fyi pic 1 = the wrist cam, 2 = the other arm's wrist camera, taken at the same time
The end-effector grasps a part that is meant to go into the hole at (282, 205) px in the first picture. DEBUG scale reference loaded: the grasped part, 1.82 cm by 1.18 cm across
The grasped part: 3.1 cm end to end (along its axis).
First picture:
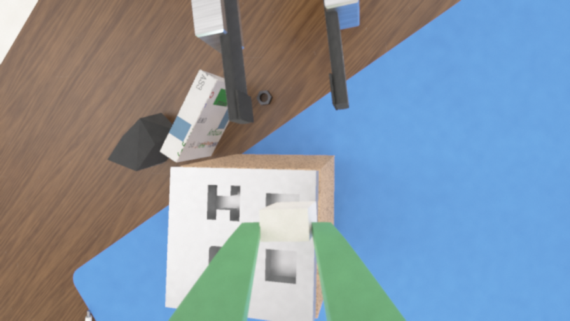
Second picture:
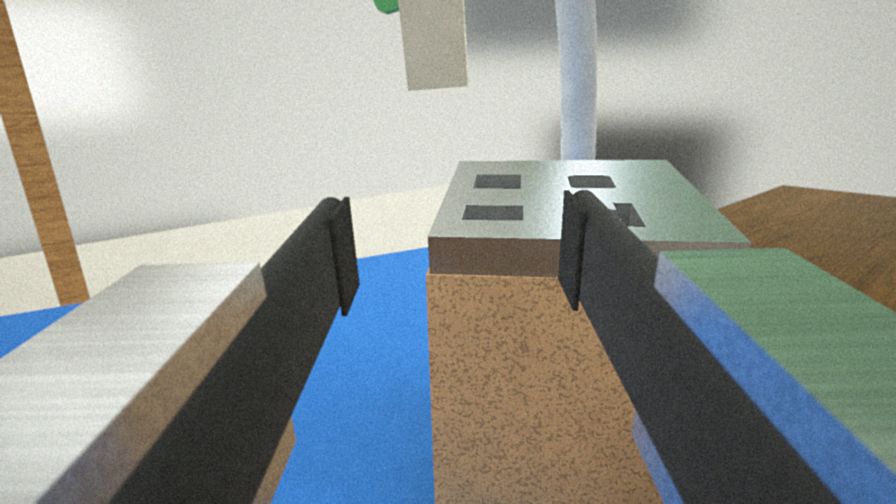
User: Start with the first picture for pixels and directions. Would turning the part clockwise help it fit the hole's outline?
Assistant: Yes.
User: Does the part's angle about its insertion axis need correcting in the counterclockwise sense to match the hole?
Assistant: No.
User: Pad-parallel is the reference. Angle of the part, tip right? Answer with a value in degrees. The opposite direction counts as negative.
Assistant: +11
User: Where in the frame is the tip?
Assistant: (296,214)
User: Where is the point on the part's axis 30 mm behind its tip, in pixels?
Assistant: (284,224)
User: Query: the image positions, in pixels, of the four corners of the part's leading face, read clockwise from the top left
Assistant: (276,202), (315,201), (317,227), (278,228)
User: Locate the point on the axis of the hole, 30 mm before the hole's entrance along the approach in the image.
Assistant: (268,211)
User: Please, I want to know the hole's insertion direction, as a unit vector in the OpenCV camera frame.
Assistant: [0.22, 0.04, 0.97]
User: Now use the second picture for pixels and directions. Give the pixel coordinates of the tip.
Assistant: (439,86)
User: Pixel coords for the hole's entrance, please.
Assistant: (493,212)
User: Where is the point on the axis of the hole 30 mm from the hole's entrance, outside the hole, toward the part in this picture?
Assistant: (493,125)
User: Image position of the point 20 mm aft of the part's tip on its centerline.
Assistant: (433,15)
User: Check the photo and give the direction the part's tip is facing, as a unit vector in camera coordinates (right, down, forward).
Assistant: [0.08, 0.90, 0.44]
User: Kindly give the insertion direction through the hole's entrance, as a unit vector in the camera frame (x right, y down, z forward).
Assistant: [0.04, 0.89, 0.45]
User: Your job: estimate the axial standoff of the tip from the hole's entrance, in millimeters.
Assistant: 42 mm
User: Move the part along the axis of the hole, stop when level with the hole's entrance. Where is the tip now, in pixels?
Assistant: (445,212)
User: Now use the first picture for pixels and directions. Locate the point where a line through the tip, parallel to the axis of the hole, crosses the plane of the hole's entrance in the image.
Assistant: (310,206)
